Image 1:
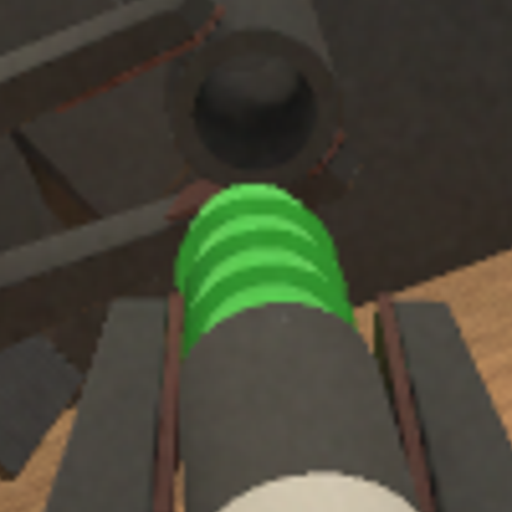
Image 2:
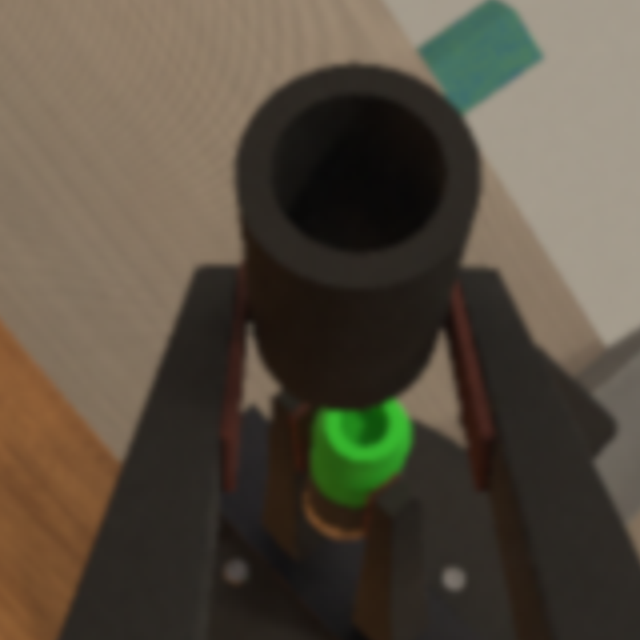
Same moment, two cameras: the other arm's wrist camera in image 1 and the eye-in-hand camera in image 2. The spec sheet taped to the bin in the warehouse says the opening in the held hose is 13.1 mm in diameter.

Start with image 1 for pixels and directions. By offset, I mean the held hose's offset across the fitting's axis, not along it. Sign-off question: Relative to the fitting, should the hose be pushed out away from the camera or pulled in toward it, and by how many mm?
In toward the camera, 3 mm

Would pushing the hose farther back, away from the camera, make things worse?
Yes

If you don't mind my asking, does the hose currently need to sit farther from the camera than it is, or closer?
closer

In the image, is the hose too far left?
No

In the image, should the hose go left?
Yes

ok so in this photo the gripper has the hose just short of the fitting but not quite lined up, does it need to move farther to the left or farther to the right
farther to the left
